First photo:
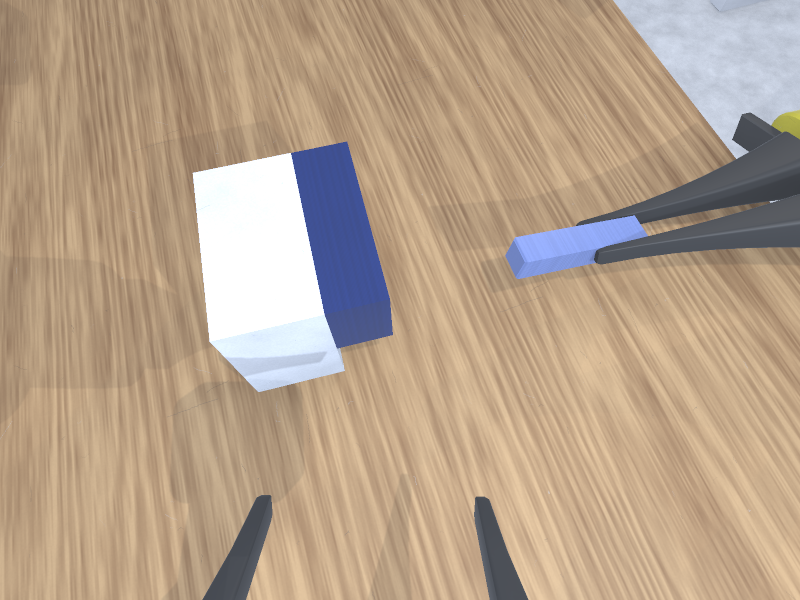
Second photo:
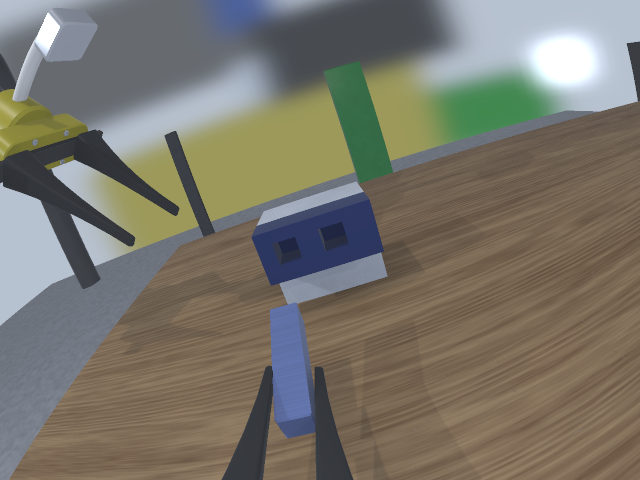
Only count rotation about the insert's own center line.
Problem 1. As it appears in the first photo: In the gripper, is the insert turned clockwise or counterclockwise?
clockwise
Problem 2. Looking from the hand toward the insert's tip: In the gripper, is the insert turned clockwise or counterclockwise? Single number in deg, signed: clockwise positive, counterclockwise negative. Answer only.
-16
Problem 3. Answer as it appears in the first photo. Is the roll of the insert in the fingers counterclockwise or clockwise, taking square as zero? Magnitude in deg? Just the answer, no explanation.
clockwise, 16°
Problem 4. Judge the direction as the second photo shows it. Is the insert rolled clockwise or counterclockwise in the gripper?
counterclockwise
